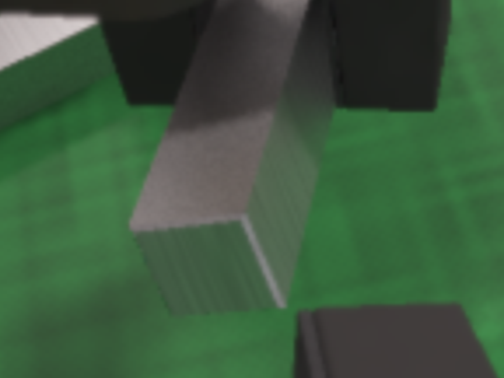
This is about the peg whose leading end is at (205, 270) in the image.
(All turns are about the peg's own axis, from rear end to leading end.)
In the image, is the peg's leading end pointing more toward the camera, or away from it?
toward

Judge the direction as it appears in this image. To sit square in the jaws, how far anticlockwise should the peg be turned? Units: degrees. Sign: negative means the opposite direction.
-11

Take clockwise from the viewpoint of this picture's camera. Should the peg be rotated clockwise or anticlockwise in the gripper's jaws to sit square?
clockwise

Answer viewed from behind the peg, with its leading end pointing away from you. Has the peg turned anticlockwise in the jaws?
no

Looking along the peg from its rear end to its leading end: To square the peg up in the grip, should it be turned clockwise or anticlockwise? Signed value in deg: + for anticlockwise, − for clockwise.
+11
